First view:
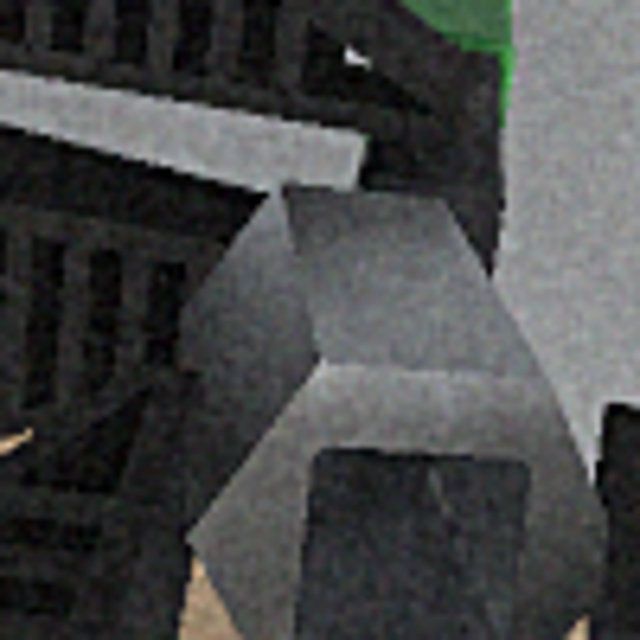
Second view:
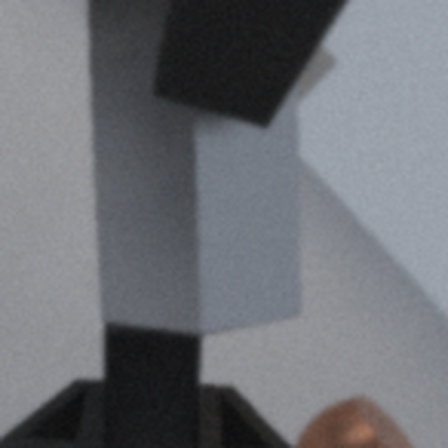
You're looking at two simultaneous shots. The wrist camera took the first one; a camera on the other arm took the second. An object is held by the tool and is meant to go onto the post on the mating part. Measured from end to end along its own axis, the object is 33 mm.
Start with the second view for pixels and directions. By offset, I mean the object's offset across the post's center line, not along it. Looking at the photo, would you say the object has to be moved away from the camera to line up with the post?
Yes

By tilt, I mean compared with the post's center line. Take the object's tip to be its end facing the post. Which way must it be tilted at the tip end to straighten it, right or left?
left

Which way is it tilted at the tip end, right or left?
right

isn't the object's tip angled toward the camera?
yes

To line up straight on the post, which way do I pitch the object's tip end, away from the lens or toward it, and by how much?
Away from the lens, 9°

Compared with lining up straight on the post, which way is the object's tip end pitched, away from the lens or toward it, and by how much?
Toward the lens, 9°

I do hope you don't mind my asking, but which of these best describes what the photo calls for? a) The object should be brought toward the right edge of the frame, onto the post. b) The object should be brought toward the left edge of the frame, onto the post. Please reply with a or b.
b
